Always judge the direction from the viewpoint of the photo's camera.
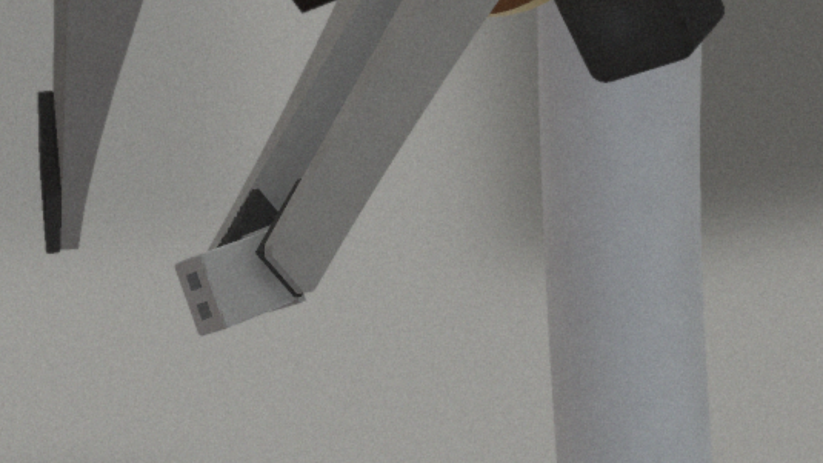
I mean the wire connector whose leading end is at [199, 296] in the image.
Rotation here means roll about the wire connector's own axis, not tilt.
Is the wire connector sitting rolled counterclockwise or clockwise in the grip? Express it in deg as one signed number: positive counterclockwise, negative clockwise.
8
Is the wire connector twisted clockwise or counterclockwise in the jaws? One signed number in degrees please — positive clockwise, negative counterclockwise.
-8
